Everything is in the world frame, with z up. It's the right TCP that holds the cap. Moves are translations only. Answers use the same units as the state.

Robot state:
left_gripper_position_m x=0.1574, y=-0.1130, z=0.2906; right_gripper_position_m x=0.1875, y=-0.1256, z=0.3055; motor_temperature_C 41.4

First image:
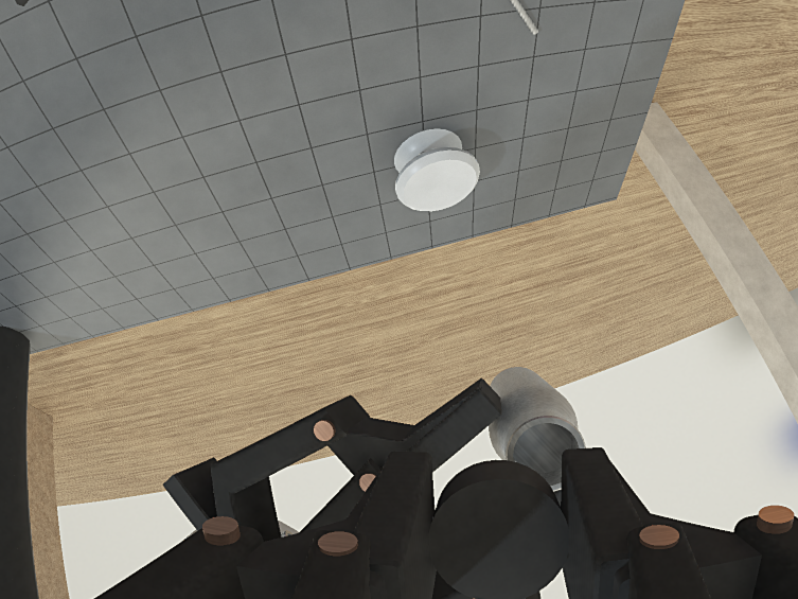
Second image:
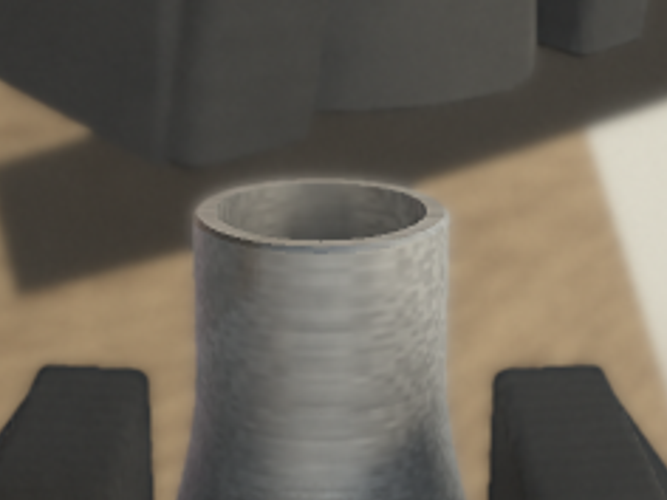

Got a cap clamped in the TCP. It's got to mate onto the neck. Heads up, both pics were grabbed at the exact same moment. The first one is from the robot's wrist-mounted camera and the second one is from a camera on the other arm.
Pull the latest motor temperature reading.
41.4 C

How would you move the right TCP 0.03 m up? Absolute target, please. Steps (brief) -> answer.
Now at x=0.1875, y=-0.1256, z=0.3055
Move by x=0.0000, y=0.0000, z=0.0300
x: 0.1875 + 0.0000 = 0.1875
y: -0.1256 + 0.0000 = -0.1256
z: 0.3055 + 0.0300 = 0.3355
Answer: x=0.1875, y=-0.1256, z=0.3355
